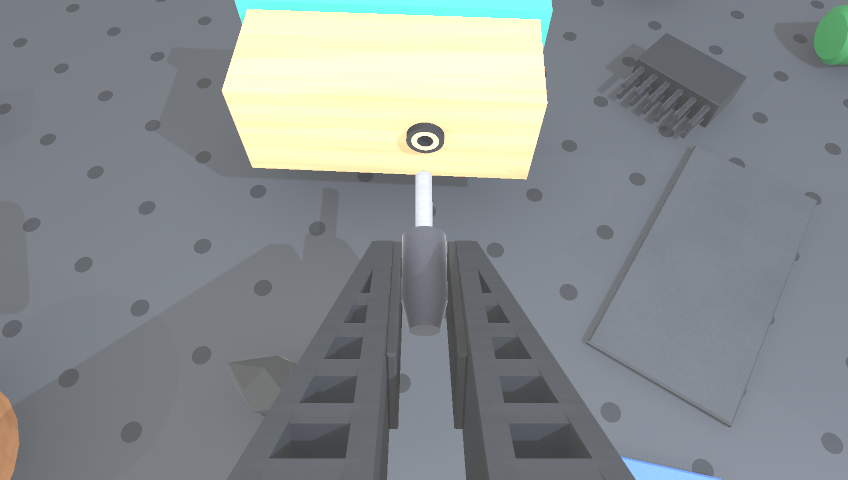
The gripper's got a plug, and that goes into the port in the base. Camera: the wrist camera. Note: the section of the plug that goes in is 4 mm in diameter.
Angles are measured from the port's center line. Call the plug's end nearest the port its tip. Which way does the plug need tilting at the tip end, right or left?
Right
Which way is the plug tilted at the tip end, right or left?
Left
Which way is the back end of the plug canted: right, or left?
It's canted right.
